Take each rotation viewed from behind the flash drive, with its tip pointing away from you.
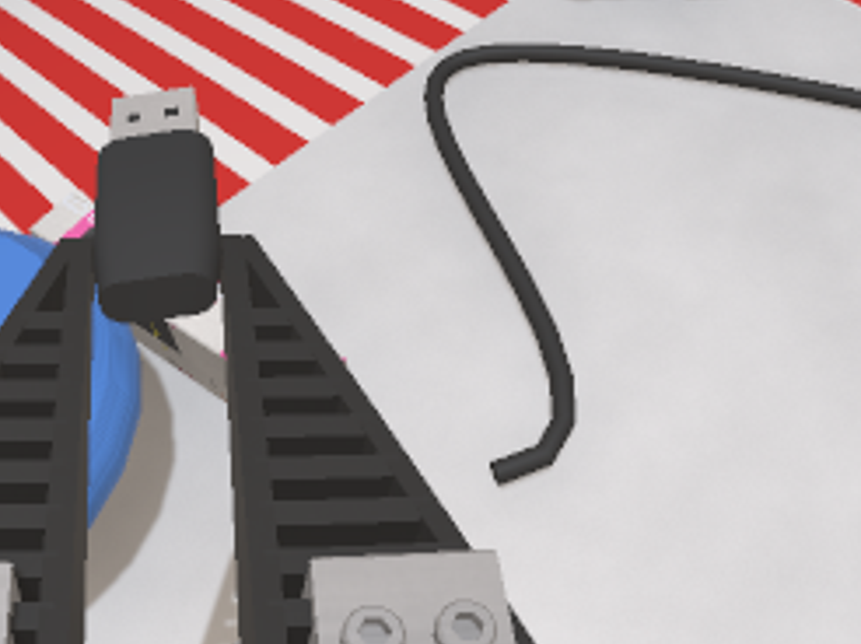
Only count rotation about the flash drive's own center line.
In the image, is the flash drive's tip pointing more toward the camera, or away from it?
Away
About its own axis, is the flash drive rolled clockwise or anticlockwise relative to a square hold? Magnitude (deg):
Anticlockwise, 10°
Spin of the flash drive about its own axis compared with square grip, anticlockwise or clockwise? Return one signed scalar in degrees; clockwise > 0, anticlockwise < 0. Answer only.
-10
